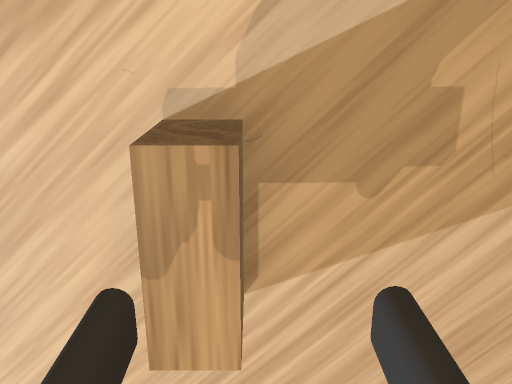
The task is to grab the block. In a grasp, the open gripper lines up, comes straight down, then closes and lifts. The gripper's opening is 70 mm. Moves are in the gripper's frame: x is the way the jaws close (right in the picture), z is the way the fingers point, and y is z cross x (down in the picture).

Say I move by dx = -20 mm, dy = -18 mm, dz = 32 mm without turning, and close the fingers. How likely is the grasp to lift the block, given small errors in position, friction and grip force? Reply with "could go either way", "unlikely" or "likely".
could go either way
